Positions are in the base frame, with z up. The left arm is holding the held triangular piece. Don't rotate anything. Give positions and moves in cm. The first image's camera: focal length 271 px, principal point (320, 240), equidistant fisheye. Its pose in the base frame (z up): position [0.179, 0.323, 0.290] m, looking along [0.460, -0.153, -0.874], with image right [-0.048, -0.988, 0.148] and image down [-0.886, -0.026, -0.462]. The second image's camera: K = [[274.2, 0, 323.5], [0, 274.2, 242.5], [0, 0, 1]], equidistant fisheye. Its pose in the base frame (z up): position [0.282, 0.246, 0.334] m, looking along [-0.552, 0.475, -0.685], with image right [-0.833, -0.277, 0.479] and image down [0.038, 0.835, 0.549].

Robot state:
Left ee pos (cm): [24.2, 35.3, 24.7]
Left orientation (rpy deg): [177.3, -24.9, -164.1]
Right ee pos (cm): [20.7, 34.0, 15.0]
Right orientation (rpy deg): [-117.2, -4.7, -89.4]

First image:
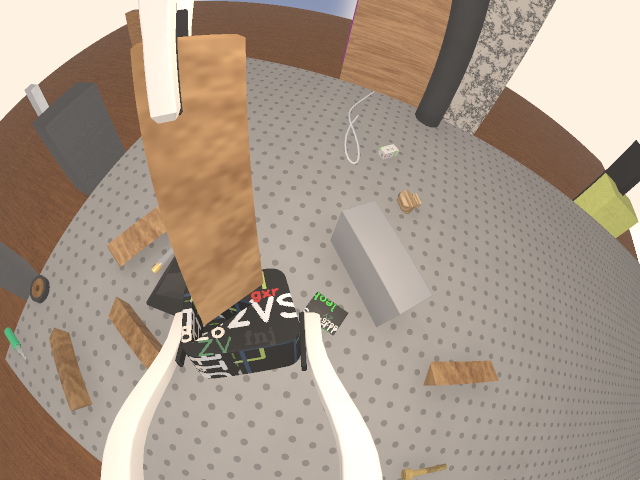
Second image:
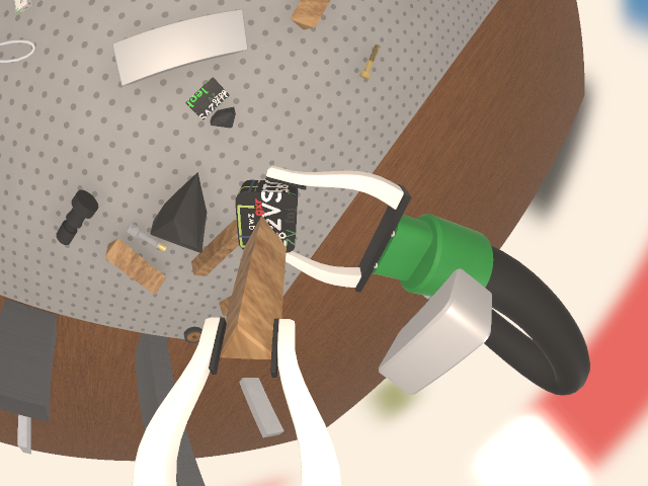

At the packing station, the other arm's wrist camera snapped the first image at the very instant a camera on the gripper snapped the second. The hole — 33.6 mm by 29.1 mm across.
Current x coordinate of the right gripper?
20.7
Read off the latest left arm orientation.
[177.3, -24.9, -164.1]
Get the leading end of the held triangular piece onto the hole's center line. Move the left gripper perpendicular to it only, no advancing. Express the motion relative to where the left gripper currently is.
[-0.1, 0.7, 0.0]
